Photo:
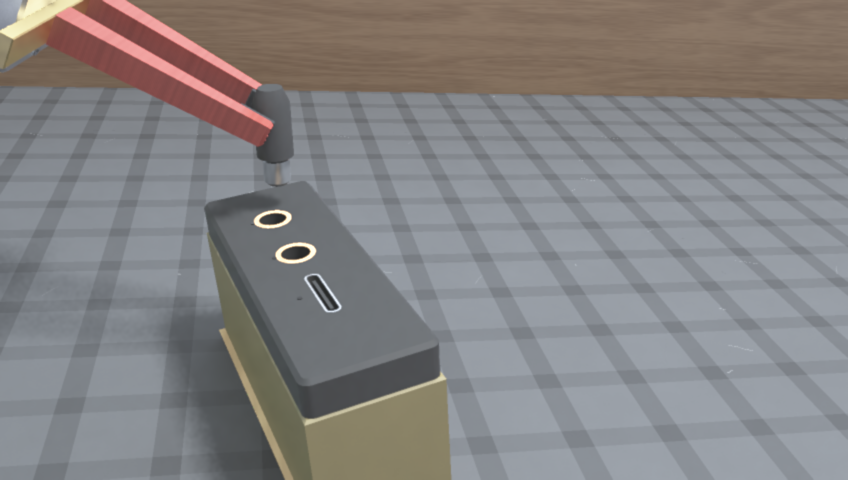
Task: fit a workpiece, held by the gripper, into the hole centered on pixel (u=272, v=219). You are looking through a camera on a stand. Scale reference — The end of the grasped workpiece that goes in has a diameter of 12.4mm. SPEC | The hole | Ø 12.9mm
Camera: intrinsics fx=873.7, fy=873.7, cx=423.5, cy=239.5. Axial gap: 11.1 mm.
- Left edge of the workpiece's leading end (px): (268, 183)
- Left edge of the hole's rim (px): (258, 221)
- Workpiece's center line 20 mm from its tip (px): (274, 142)
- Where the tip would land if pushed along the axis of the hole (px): (281, 204)
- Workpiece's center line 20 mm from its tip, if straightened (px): (272, 143)
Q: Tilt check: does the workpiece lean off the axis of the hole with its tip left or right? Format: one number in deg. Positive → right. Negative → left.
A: -3
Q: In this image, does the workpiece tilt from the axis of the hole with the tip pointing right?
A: No
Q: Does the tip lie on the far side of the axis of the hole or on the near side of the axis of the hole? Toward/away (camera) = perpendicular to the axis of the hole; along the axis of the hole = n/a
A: Far side
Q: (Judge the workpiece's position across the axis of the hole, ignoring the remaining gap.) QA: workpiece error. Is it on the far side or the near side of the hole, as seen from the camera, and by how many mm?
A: Far side, 14.1 mm
